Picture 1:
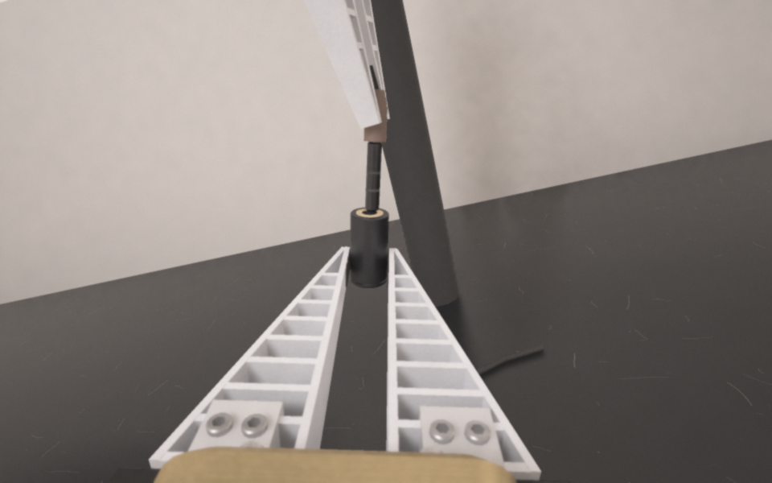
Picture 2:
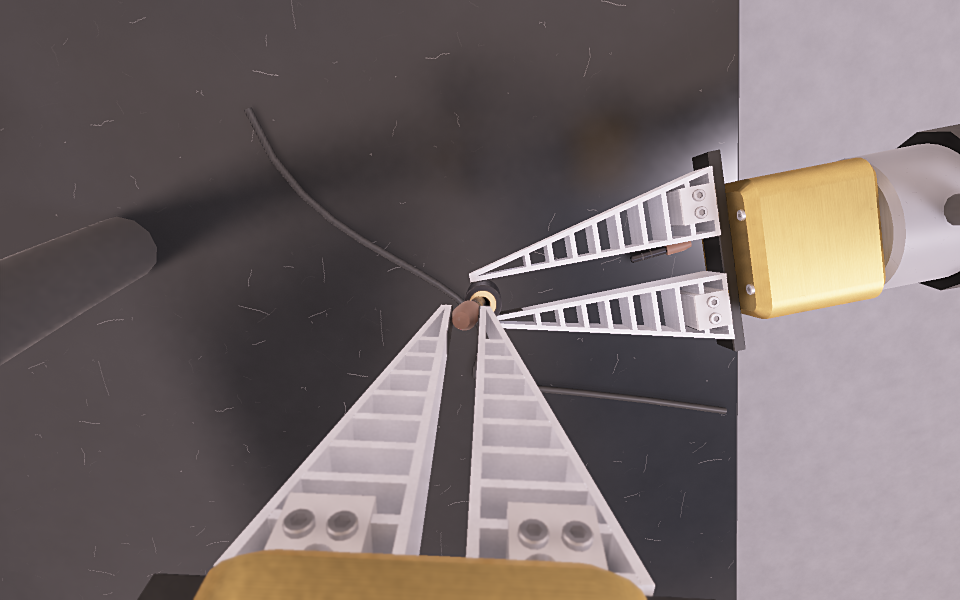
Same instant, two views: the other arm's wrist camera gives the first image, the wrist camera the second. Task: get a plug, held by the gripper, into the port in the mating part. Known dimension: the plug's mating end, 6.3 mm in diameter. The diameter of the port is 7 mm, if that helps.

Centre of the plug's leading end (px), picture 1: [371, 210]
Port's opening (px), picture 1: [369, 212]
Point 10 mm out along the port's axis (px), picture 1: [369, 190]
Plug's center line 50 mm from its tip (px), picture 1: [376, 91]
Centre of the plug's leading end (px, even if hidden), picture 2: [478, 303]
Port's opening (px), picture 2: [482, 304]
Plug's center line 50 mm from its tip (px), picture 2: [461, 320]
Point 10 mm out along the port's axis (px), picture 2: [482, 307]
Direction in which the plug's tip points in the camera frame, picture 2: [0.13, -0.13, 0.98]
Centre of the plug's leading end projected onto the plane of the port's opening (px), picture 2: [478, 302]
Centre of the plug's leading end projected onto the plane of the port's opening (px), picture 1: [371, 211]
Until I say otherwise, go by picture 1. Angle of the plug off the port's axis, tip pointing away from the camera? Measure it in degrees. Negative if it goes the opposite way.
-6
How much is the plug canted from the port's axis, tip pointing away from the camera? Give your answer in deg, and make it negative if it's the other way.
-6
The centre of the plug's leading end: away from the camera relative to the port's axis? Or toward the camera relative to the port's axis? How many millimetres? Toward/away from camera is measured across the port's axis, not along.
Away, 1.6 mm
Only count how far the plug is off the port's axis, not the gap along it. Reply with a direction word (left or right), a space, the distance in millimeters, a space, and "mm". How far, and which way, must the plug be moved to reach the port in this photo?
left 1.0 mm
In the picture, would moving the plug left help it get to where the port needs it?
Yes
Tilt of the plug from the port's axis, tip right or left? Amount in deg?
Left, 1°
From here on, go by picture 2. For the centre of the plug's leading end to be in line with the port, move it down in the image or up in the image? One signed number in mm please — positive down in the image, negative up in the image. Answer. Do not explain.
0.6
